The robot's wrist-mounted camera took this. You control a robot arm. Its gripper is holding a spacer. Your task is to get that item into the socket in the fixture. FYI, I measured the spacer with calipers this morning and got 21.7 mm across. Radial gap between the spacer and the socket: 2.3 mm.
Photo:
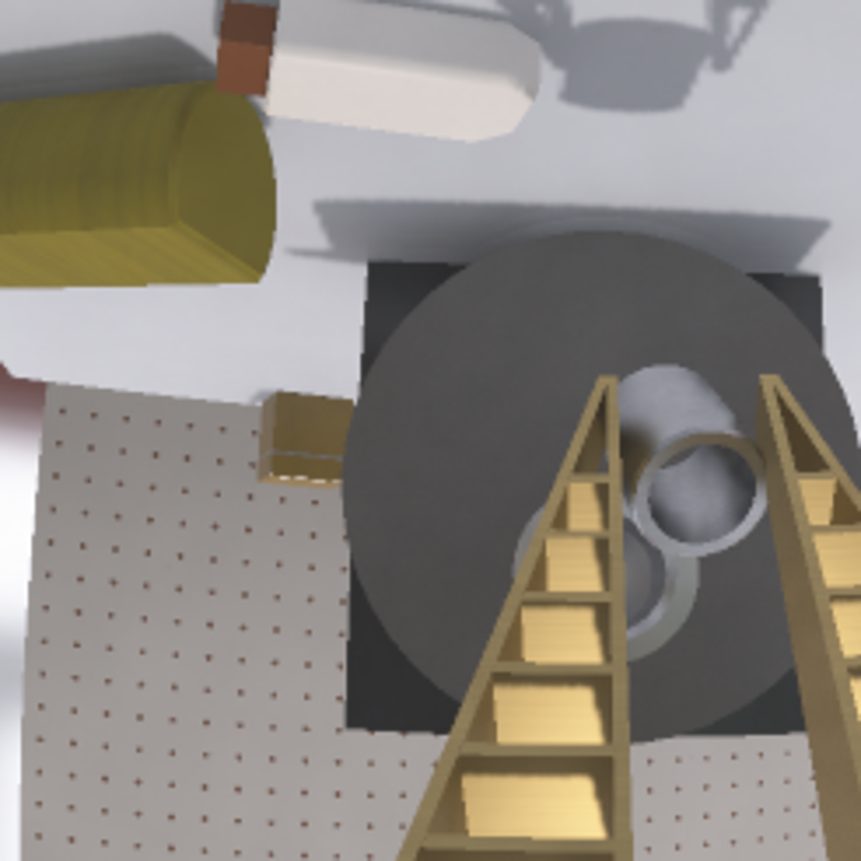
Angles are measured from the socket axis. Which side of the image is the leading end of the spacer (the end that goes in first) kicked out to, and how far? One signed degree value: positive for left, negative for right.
6°
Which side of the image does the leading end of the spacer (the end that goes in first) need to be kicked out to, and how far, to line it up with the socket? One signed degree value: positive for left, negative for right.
-6°
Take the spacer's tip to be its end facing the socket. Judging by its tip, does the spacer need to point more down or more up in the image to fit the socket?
down
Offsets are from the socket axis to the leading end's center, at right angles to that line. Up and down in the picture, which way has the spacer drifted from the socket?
Up
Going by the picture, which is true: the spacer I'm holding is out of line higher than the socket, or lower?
higher
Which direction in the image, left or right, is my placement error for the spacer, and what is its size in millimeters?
Right, 5 mm
